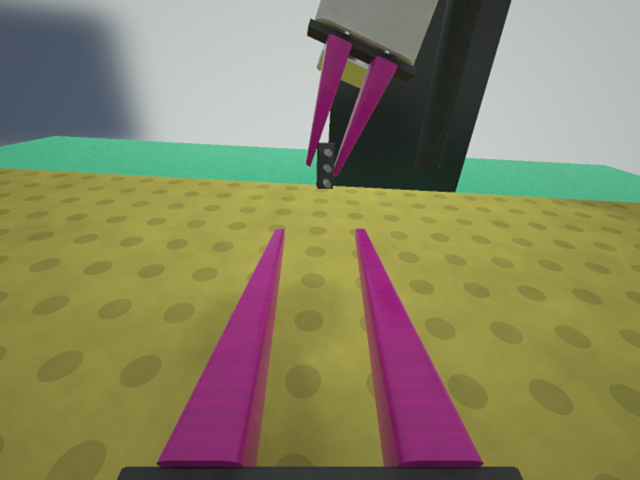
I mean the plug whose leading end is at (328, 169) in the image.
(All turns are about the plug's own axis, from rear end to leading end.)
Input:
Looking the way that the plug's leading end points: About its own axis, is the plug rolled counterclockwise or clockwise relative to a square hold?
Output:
clockwise

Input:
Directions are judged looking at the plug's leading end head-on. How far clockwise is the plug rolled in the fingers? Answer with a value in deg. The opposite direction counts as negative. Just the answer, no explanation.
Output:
-19

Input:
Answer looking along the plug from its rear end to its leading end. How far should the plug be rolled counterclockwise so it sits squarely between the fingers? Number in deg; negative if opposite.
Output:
+19

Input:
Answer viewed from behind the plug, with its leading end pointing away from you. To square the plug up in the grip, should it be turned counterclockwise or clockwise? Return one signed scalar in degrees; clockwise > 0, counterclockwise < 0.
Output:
-19
